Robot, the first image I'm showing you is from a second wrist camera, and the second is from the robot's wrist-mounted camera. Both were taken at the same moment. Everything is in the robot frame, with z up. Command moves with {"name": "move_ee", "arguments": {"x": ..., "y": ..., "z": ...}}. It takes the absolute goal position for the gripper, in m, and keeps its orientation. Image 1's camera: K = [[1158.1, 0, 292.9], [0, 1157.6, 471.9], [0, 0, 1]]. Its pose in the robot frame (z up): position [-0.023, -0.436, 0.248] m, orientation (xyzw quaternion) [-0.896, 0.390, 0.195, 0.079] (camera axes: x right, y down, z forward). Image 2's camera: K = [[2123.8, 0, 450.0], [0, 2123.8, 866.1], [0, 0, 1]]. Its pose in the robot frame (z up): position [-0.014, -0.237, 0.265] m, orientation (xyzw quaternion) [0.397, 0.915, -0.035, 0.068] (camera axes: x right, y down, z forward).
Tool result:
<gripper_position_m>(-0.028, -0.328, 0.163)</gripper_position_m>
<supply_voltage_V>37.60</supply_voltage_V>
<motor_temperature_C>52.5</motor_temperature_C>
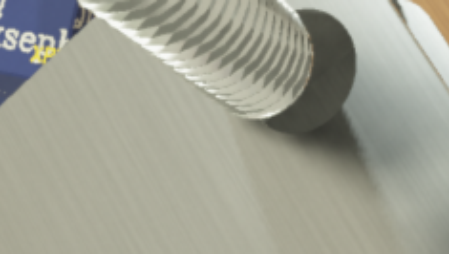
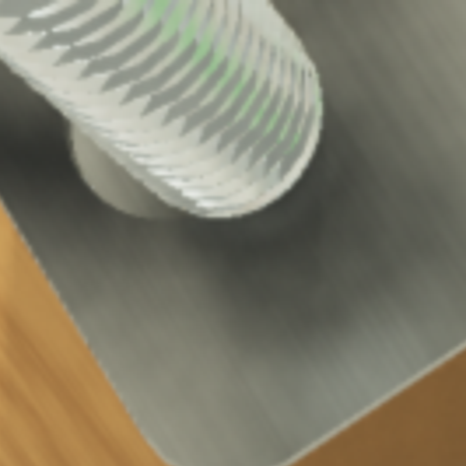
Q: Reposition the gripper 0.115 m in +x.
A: {"name": "move_ee", "arguments": {"x": 0.087, "y": -0.328, "z": 0.163}}
